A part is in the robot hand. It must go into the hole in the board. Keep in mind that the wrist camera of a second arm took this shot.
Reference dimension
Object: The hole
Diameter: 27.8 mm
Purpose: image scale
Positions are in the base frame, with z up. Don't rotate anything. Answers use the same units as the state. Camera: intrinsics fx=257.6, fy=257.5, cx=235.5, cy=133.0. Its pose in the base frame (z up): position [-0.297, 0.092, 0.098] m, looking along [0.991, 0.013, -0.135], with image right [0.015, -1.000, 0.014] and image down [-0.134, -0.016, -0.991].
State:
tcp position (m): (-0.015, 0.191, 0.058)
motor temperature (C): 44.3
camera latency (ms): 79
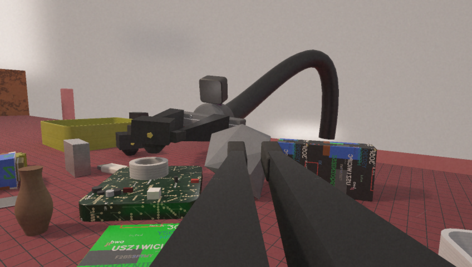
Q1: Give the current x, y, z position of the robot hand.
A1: (-0.015, 0.191, 0.058)

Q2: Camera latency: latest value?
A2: 79 ms

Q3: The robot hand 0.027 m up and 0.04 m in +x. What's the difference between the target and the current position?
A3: (0.040, 0.000, 0.027)
